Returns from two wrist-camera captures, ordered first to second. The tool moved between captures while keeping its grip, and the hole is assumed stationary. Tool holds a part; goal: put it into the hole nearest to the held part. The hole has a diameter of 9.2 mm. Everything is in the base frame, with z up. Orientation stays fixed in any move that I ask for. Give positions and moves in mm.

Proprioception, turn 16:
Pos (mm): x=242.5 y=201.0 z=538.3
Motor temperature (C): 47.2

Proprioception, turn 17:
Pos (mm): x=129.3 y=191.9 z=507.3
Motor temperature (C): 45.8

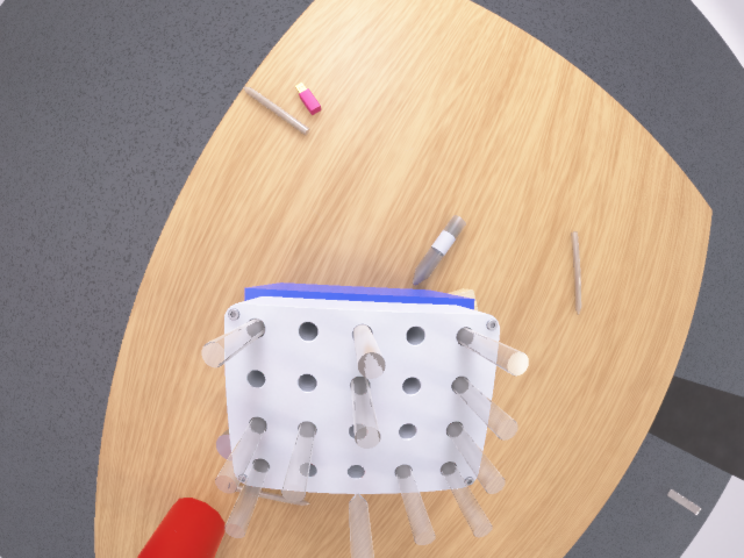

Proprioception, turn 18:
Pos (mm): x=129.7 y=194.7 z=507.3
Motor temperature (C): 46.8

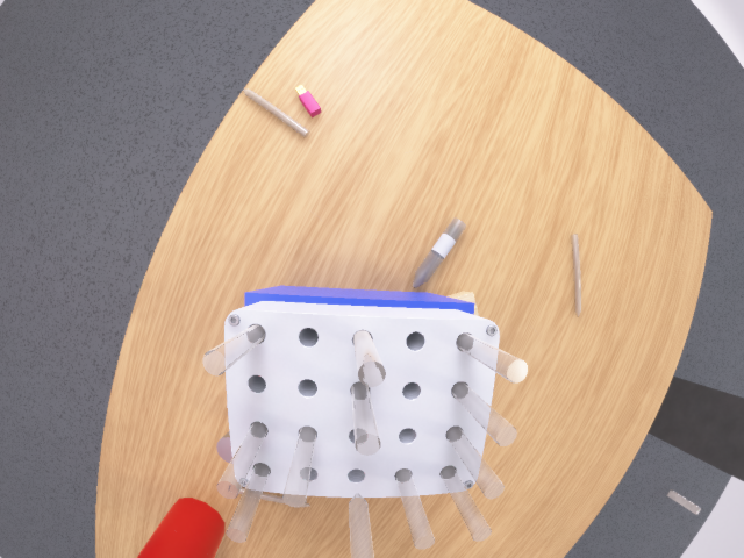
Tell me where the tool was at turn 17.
x=129.3 y=191.9 z=507.3
